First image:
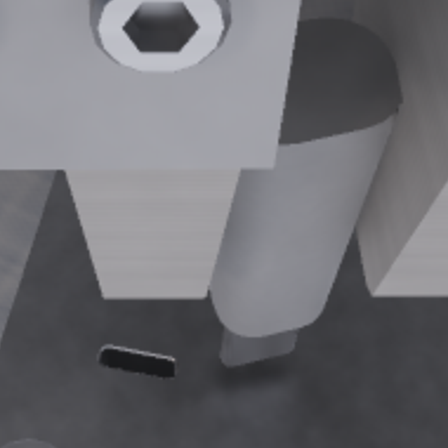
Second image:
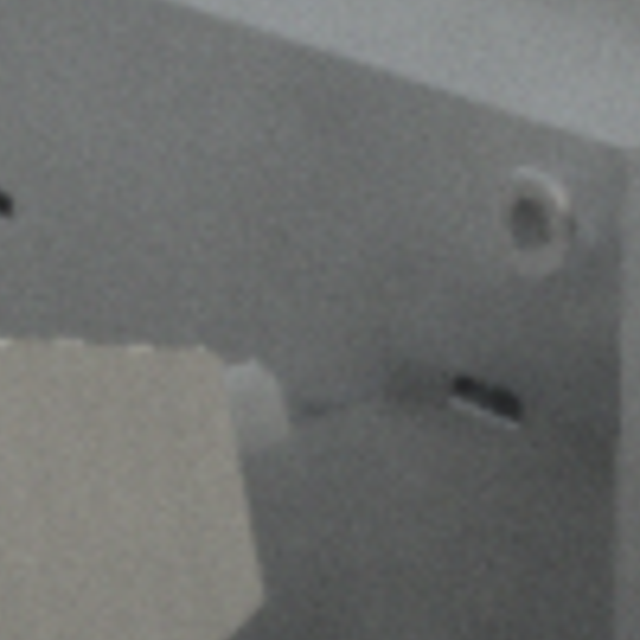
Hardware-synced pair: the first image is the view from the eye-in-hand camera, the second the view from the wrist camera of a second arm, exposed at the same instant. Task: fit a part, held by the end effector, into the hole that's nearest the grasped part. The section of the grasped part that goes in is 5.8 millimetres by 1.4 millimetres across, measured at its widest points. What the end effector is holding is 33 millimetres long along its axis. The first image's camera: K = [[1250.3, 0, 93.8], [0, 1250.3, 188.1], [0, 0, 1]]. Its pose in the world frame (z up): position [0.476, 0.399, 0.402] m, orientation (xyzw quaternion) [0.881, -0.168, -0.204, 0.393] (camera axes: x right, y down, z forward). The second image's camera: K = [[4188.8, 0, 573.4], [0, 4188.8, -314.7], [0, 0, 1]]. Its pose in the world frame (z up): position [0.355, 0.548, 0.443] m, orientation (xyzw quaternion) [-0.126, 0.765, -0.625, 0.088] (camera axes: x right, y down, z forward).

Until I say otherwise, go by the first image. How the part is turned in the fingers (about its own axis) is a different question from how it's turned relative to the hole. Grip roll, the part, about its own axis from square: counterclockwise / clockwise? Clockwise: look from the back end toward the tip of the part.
counterclockwise
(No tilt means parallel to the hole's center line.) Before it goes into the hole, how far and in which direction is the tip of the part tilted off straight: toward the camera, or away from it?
3° away from the camera
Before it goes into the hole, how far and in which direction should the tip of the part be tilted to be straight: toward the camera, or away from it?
3° toward the camera
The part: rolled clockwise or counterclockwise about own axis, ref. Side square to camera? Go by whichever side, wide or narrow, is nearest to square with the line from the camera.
counterclockwise
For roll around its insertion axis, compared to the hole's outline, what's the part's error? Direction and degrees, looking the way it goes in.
Counterclockwise 27°
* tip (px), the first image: [257, 352]
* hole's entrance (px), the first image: [137, 362]
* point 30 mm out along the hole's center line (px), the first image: [146, 104]
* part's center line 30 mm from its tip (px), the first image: [300, 107]
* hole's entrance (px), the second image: [484, 398]
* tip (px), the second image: [356, 392]
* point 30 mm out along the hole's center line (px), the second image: [81, 535]
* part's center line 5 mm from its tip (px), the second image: [293, 408]
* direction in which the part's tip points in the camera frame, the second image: [0.70, -0.07, 0.71]
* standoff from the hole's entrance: 1.9 mm
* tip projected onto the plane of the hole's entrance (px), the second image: [380, 384]
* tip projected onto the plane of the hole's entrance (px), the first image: [254, 365]
